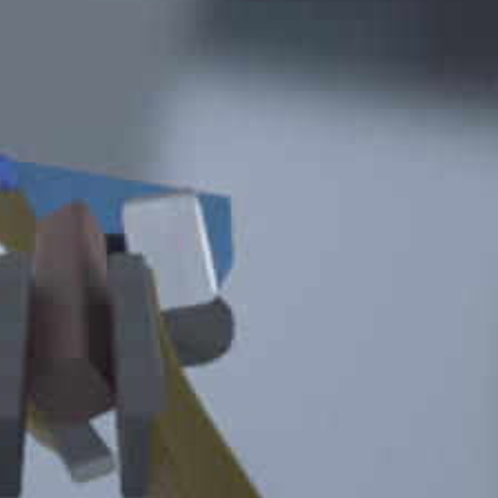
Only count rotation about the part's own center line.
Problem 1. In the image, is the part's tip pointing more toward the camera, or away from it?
Away
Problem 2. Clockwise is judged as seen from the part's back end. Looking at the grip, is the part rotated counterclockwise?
Yes
